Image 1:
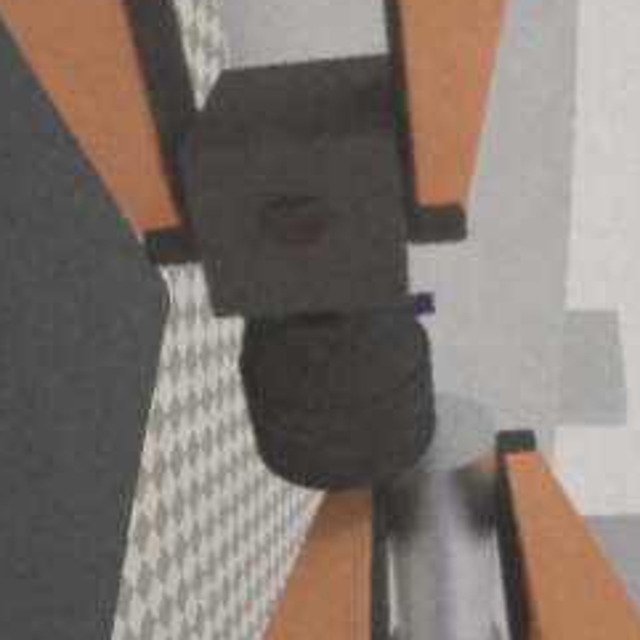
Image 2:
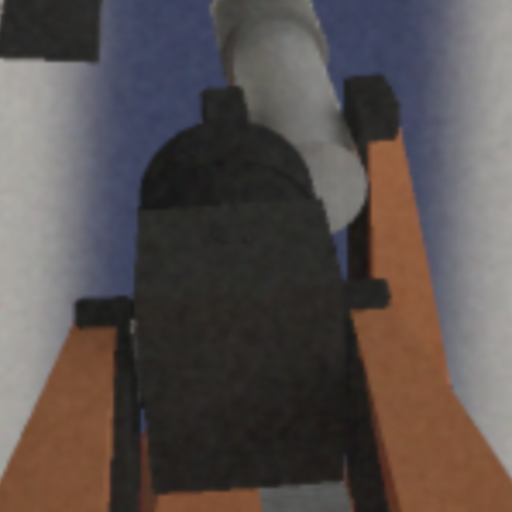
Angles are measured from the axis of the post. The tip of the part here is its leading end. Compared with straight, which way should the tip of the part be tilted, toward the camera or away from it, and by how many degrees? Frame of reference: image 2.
Toward the camera, 2°
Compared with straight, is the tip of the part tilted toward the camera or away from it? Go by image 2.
The tip is tilted 2° away from the camera.
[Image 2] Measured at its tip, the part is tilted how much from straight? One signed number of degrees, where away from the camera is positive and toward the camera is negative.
+2°
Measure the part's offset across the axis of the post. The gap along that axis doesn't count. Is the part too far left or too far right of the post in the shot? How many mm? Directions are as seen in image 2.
Left, 12.1 mm
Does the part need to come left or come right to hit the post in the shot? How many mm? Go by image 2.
Right, 12.1 mm
